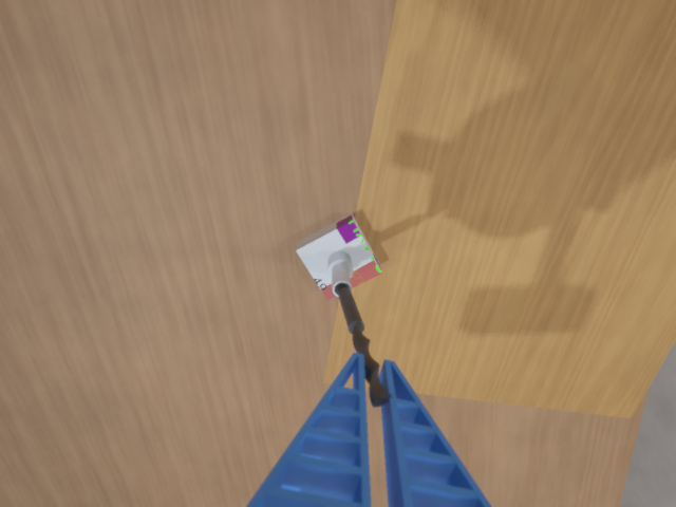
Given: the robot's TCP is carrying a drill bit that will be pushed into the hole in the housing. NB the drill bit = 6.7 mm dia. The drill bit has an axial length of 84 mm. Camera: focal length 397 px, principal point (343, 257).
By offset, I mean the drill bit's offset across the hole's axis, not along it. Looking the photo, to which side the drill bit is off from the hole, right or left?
Right
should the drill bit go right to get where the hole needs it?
no
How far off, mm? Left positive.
-1.2 mm
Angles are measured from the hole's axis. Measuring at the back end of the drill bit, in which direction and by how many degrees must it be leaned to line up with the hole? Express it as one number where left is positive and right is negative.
+6°
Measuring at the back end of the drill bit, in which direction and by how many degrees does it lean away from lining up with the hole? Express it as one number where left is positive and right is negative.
-6°
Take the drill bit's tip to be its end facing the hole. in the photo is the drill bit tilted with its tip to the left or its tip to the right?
left
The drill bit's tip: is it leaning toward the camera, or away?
away
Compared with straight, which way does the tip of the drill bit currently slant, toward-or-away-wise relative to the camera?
Away from the camera
